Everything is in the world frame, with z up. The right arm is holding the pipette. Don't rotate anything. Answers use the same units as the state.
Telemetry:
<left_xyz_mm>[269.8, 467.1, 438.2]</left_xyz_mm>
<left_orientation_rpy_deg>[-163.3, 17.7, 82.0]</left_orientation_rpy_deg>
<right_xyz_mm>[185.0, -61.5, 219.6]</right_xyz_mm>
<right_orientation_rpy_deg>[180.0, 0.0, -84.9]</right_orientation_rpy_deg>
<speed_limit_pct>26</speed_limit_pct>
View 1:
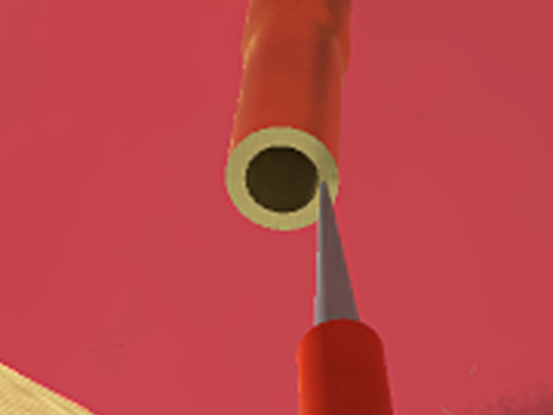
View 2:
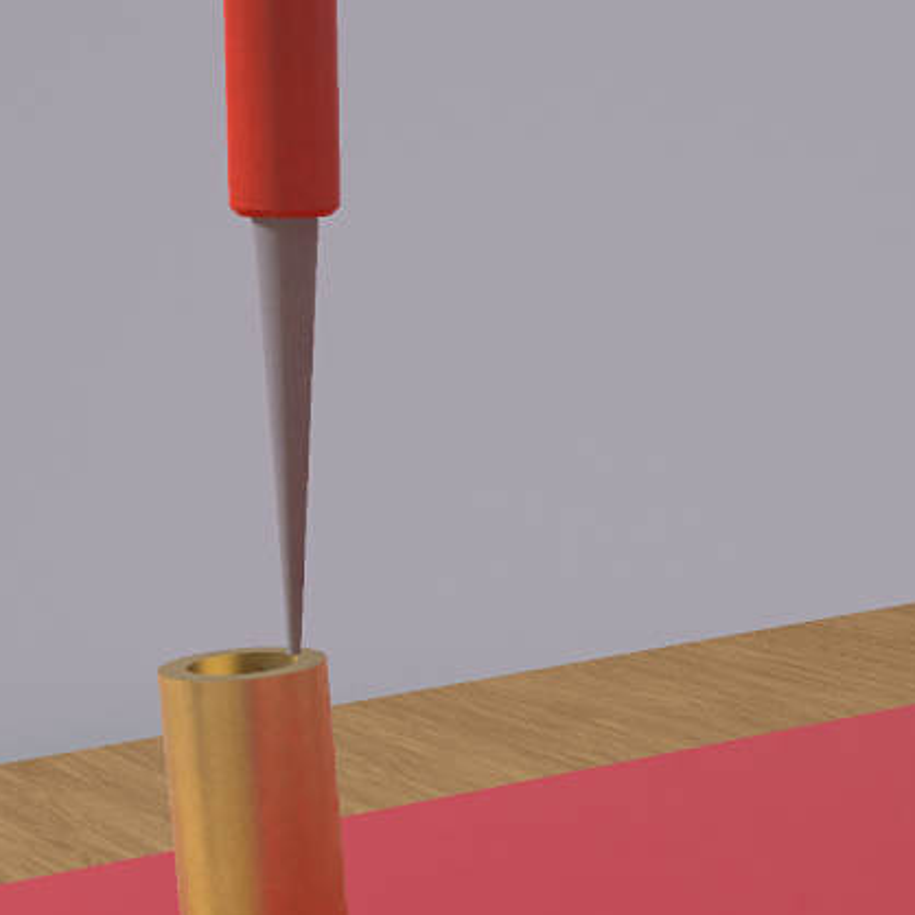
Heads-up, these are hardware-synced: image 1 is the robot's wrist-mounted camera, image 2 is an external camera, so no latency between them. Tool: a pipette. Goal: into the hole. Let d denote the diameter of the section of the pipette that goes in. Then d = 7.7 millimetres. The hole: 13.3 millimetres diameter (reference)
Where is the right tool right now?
[185.0, -61.5, 219.6]

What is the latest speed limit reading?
26%
